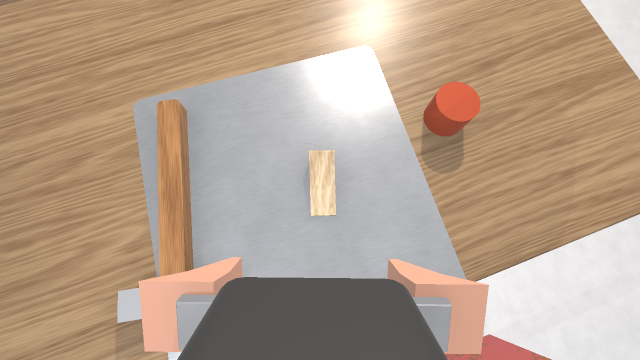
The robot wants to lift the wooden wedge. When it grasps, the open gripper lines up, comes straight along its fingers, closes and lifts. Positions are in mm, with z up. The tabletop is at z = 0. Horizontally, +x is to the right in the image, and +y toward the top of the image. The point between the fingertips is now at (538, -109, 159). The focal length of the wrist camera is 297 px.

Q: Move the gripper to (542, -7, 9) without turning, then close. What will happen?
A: It's held firmly, and lifts cleanly.
